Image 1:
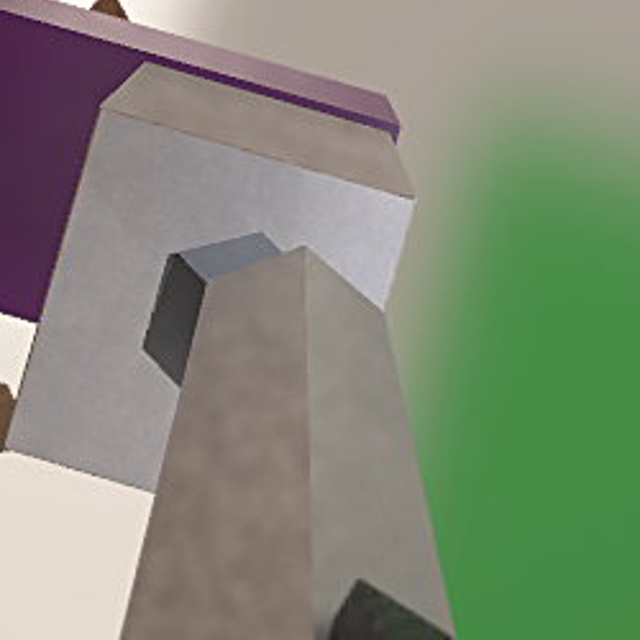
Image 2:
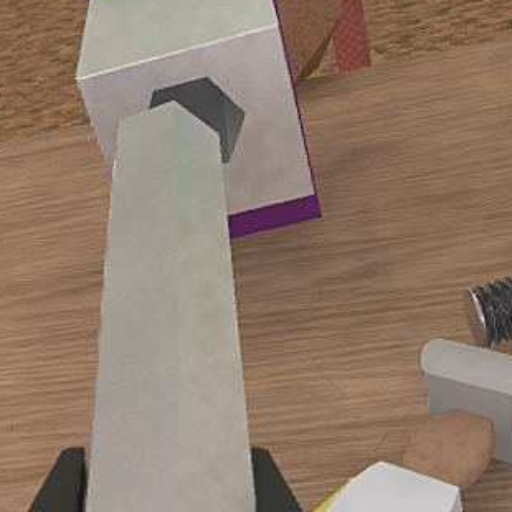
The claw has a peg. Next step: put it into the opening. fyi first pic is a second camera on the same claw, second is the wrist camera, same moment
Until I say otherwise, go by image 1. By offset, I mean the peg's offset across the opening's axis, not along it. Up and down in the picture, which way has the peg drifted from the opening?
Up
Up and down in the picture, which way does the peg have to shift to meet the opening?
Down
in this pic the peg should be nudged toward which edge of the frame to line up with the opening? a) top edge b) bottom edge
b
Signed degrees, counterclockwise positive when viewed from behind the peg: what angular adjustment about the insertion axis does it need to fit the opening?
-6
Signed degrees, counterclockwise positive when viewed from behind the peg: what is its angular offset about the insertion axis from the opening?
+6
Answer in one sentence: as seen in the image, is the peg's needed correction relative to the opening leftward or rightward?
Its needed correction is leftward.
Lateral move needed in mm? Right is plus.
-6.4 mm
